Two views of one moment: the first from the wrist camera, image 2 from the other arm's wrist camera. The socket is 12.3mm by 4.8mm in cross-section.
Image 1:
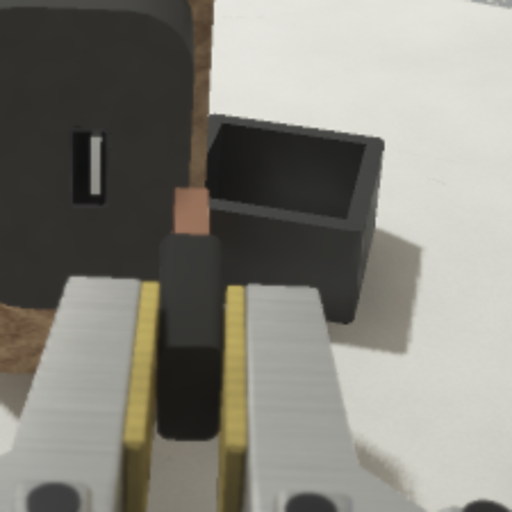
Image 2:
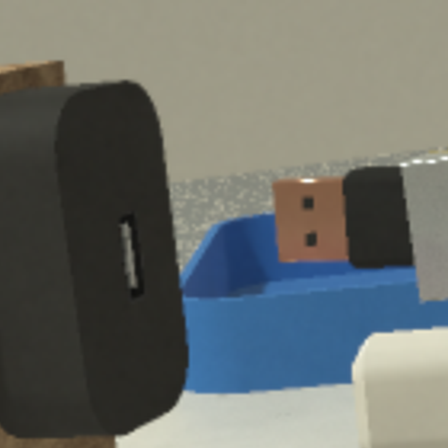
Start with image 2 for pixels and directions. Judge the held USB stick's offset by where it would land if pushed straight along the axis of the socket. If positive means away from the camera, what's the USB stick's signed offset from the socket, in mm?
+14.0 mm

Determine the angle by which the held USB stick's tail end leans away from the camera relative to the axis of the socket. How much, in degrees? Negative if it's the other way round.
0

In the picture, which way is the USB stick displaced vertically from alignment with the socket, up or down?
Up

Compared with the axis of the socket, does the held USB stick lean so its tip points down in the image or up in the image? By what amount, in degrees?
Up, 1°

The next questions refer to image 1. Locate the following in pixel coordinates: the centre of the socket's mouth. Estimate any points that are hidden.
(89, 168)

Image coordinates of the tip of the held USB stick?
(189, 225)

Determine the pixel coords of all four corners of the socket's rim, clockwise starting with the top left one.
(72, 130), (106, 131), (105, 205), (72, 204)

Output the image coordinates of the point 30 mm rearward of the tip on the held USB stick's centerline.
(190, 372)

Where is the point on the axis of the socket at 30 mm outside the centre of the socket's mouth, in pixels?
(74, 287)

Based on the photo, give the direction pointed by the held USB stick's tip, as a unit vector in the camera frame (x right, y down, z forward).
[-0.04, -0.48, 0.88]

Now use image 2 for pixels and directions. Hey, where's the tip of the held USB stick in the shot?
(280, 220)

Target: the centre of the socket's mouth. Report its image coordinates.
(132, 256)

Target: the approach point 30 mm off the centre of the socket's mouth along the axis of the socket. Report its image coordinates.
(315, 248)

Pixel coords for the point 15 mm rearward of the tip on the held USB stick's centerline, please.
(372, 217)

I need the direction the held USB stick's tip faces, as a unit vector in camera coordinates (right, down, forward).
[-0.92, -0.06, 0.39]

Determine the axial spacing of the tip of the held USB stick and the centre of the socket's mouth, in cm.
1.84 cm

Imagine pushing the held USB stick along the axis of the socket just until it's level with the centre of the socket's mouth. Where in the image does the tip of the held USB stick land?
(172, 225)

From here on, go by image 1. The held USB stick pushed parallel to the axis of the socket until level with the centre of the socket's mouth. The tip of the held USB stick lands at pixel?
(189, 157)

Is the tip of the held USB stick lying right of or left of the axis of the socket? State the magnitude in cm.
Right, 1.44 cm

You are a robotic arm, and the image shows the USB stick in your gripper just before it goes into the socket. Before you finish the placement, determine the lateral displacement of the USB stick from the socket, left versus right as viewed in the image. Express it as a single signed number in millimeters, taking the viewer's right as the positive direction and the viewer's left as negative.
+14.4 mm
